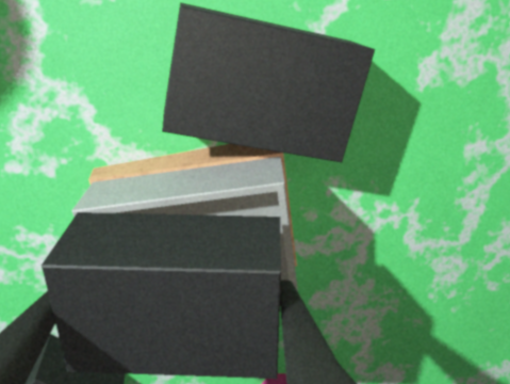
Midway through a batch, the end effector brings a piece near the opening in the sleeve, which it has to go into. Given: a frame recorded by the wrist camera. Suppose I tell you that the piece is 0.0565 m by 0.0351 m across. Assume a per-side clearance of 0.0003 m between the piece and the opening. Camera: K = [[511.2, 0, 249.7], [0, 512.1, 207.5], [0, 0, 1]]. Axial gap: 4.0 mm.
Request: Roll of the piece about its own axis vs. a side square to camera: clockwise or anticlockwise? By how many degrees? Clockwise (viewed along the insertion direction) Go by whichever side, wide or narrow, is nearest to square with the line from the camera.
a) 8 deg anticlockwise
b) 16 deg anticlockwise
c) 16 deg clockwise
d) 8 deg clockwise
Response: b
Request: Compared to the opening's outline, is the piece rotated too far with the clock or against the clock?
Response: with
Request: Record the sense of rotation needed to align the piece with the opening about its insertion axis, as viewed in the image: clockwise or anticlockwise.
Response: anticlockwise
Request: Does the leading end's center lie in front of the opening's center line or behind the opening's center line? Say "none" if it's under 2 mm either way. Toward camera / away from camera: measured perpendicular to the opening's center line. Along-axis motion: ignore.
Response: none
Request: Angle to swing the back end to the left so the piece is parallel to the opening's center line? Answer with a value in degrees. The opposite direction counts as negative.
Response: -2
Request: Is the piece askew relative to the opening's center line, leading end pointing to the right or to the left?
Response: right
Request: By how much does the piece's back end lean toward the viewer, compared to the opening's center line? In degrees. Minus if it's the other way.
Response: -5
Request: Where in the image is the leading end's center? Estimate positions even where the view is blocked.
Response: [182, 265]
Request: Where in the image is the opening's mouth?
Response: [190, 257]
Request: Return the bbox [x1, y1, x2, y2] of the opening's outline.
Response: [81, 191, 291, 316]
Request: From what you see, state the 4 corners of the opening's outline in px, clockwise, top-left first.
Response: [81, 217], [277, 191], [291, 295], [112, 316]
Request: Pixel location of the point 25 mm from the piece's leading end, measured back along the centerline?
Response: [166, 323]
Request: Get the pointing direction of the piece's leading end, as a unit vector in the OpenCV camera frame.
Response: [0.05, -0.49, 0.87]
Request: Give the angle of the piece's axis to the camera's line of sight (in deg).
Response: 37 deg
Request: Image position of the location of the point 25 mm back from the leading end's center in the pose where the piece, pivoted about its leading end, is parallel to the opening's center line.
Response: [170, 318]
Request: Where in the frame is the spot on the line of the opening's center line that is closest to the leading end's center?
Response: [188, 264]
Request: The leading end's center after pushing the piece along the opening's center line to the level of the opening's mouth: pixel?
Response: [184, 258]
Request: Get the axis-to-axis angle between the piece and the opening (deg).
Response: 5 deg
